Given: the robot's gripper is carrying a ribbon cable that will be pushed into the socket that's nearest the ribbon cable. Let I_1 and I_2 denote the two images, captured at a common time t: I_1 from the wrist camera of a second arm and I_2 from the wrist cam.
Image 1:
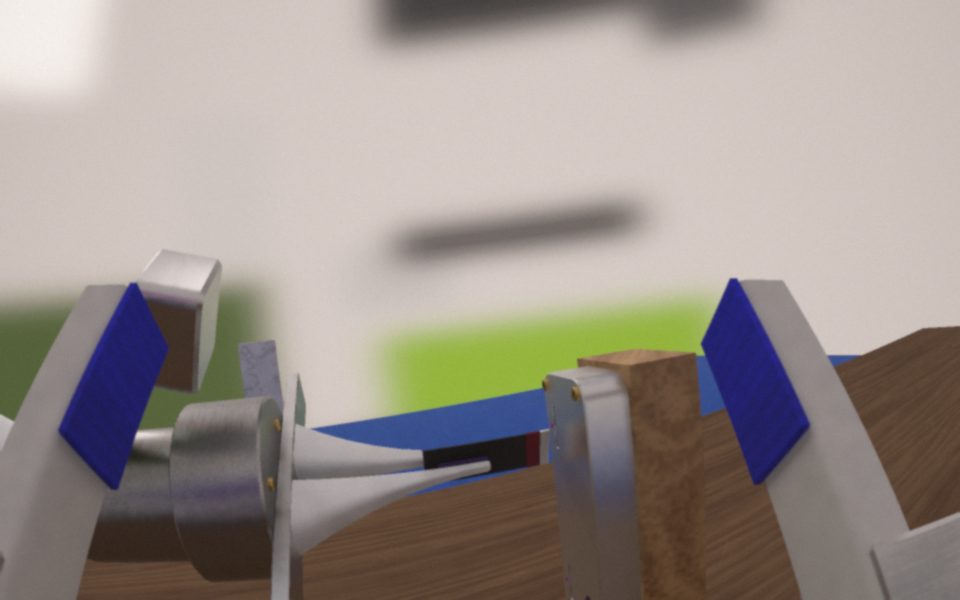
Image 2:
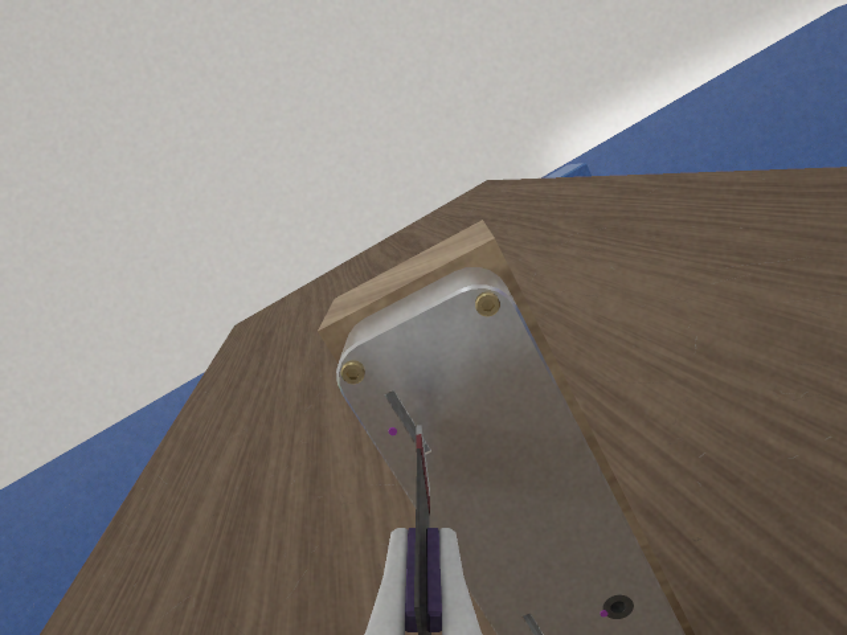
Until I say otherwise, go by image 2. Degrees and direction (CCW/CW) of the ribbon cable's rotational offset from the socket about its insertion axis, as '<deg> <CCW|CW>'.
21.7 CW
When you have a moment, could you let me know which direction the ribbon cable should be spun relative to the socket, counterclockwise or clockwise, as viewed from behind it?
Counterclockwise
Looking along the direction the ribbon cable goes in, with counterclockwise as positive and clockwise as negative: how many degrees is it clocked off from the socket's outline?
-21.7°
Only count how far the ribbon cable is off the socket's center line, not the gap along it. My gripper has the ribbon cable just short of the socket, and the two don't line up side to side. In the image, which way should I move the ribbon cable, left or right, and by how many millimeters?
Left, 3.7 mm
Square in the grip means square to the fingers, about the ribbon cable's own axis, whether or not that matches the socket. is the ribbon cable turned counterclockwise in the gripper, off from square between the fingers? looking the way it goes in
yes
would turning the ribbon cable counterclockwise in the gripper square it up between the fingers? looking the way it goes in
no
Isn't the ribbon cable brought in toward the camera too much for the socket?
No
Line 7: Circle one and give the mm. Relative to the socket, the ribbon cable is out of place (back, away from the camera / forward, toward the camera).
Back, away from the camera, 6.7 mm
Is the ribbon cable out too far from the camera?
Yes
